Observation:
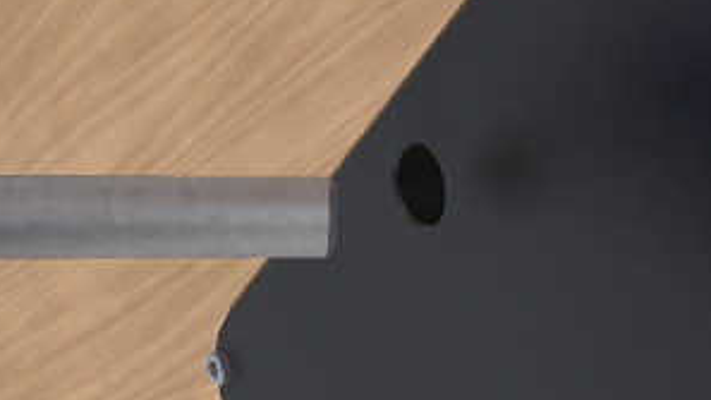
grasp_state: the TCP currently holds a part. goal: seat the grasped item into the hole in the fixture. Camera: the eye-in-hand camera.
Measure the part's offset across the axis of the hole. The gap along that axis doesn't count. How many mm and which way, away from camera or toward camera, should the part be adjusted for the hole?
0.7 mm away from the camera.
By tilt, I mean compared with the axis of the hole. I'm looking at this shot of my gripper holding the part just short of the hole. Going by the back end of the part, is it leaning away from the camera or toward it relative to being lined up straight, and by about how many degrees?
Away from the camera, 27°
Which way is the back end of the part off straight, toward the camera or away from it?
Away from the camera, by 27°.
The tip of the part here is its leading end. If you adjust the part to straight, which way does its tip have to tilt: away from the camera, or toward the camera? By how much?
Away from the camera, 27 degrees
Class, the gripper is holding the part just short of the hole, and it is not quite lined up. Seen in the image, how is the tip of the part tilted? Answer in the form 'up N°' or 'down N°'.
down 14°
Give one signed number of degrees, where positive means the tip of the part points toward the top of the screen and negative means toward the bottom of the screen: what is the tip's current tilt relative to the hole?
-14
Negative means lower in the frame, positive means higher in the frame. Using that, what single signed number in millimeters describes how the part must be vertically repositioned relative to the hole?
+1.0 mm
